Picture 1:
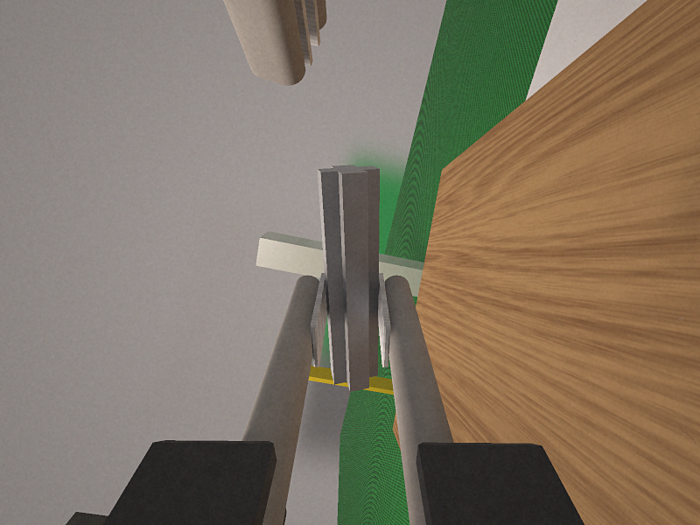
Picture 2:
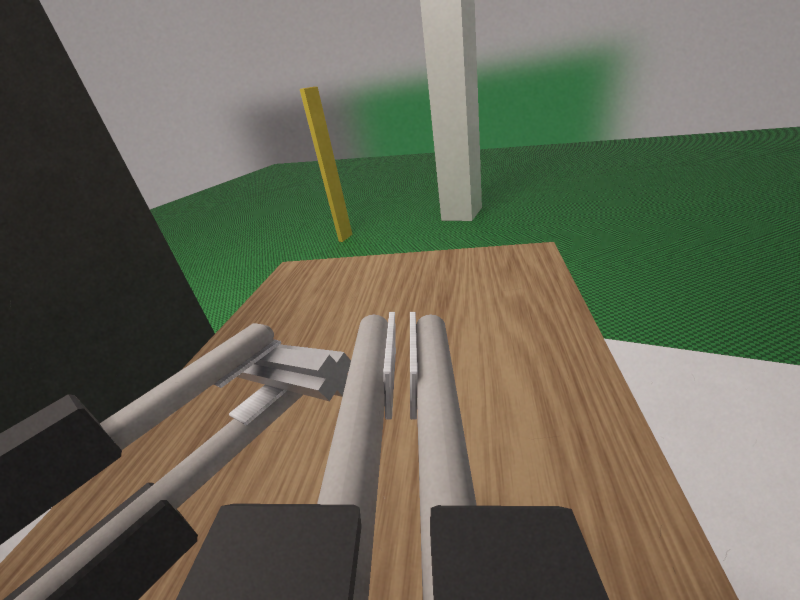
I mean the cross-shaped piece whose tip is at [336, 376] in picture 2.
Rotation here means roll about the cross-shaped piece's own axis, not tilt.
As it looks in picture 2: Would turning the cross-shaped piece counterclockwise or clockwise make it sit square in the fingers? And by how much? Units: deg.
14° clockwise
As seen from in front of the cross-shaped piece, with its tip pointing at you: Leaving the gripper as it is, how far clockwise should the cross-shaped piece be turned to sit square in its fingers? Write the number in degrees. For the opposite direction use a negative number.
14
